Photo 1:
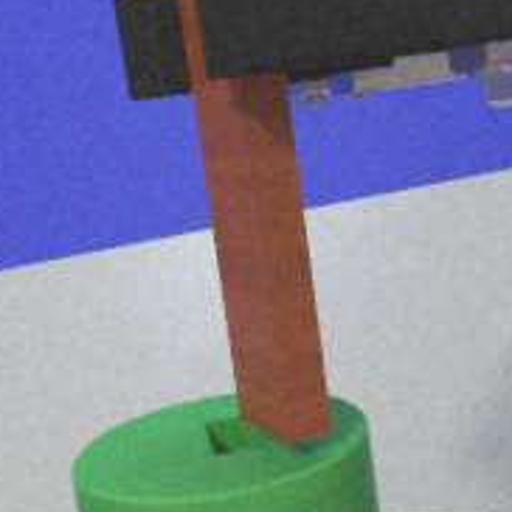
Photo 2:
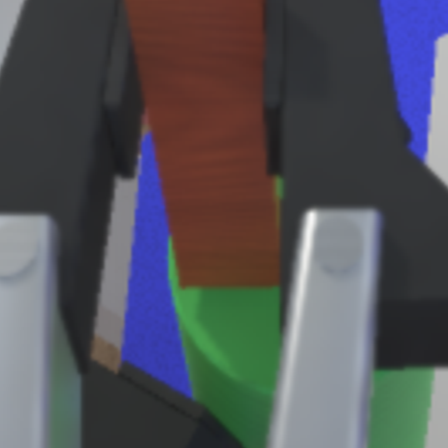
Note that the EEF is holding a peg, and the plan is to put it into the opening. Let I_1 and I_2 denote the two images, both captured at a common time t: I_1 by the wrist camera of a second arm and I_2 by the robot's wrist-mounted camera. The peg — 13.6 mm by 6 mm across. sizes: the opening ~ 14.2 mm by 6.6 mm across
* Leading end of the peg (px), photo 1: (284, 424)
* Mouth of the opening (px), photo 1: (233, 433)
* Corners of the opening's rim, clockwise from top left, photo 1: (203, 422), (248, 413), (265, 445), (215, 455)
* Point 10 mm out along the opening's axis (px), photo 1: (222, 362)
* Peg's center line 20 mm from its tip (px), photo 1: (263, 271)
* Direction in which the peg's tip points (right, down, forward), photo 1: [0.13, 0.98, 0.15]
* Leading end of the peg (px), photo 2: (231, 264)
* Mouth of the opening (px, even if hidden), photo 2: (305, 250)
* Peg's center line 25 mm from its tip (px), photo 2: (219, 168)
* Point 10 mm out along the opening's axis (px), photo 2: (303, 214)
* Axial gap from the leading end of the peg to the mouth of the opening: 2.7 mm
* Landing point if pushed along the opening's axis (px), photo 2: (232, 274)
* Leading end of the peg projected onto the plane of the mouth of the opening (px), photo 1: (287, 445)
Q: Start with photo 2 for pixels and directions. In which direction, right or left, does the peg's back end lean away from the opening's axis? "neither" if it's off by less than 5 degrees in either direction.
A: neither
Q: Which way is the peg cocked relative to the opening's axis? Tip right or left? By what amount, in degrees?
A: 0 degrees
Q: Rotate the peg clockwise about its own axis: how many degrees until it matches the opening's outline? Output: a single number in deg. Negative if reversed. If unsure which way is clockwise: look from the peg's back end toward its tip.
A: 17
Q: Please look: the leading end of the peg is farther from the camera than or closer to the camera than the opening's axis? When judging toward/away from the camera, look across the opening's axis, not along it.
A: Closer
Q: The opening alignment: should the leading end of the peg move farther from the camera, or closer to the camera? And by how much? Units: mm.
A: 1.9 mm farther
